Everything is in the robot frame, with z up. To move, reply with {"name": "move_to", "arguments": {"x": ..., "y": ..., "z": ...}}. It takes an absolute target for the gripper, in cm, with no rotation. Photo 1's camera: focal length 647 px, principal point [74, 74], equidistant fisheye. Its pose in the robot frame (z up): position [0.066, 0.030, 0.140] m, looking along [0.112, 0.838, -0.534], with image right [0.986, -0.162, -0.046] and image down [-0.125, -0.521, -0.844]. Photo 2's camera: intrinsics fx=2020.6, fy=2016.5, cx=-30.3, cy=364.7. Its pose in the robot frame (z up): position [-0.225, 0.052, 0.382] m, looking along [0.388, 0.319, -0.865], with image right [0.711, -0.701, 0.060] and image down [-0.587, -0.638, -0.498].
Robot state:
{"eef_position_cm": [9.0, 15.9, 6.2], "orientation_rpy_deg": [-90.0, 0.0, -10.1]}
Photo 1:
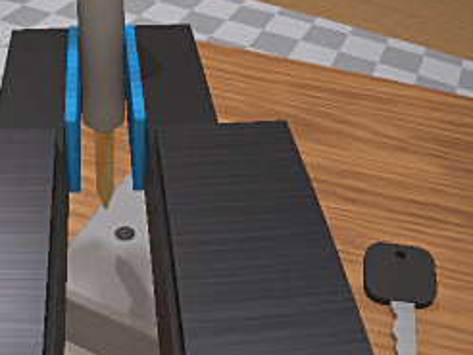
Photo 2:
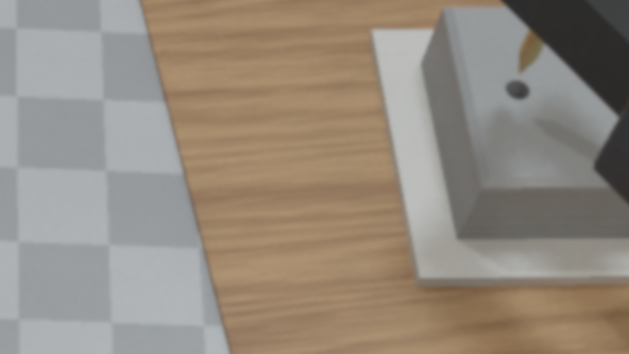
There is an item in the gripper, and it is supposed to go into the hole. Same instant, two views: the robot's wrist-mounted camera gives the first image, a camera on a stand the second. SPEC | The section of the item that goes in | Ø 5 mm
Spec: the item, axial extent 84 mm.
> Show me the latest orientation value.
[-90.0, 0.0, -10.1]
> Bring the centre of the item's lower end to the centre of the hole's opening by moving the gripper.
{"name": "move_to", "arguments": {"x": 9.6, "y": 15.9, "z": 5.0}}
